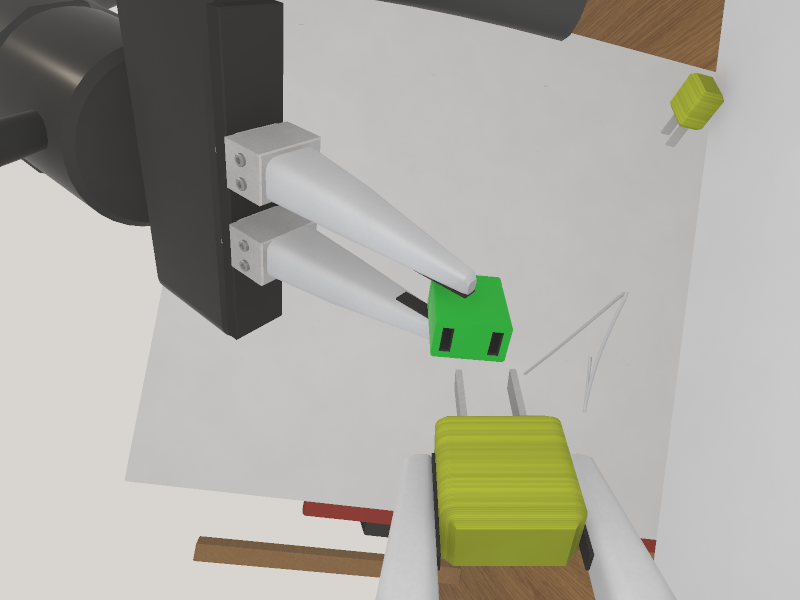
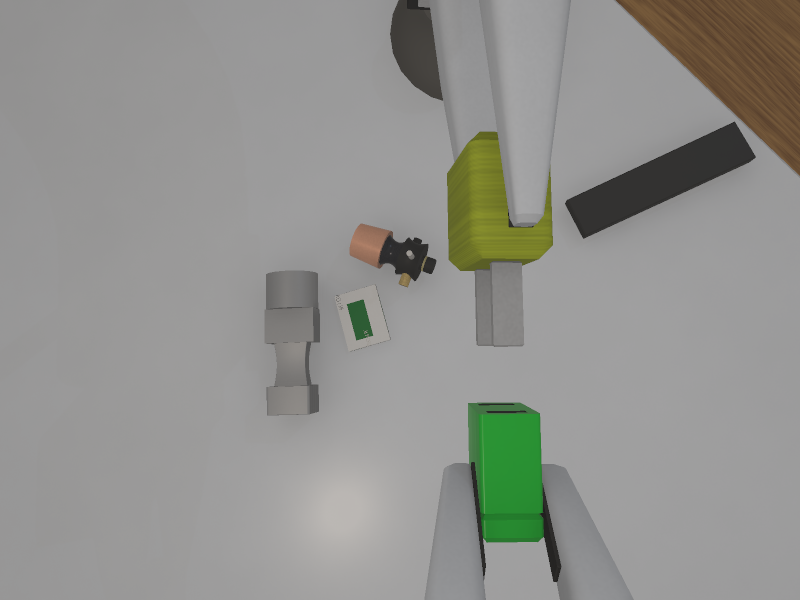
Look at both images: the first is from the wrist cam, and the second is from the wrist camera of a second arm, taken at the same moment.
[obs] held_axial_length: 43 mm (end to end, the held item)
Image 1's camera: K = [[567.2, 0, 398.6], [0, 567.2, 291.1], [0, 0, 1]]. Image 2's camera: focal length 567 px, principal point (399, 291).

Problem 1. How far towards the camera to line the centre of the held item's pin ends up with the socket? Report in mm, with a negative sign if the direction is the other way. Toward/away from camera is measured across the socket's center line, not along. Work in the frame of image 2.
+2.1

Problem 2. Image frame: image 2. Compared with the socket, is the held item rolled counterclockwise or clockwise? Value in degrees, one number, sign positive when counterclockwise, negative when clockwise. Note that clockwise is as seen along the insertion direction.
+7

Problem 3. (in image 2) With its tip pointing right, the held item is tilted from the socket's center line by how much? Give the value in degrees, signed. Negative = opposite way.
0

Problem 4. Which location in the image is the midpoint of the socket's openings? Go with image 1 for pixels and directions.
(471, 342)

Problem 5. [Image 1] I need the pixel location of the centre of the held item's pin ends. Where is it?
(484, 377)

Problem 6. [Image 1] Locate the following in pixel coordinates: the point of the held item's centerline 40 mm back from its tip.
(510, 532)

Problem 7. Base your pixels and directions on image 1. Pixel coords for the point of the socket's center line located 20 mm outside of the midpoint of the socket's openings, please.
(479, 398)

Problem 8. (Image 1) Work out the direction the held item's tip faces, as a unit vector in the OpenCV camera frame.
[0.01, -0.57, 0.82]

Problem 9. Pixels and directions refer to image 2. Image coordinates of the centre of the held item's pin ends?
(499, 346)

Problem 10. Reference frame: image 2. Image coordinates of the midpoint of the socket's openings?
(501, 407)

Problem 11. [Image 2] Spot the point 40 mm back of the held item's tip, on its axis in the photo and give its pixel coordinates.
(494, 162)

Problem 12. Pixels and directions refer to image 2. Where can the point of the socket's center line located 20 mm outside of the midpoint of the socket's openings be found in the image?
(498, 311)

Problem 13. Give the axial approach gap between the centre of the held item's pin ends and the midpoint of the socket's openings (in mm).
12.7 mm

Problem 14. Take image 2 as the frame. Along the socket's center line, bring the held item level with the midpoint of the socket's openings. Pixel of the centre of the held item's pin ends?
(500, 406)

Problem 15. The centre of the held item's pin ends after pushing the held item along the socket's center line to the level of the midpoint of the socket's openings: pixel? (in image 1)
(478, 343)
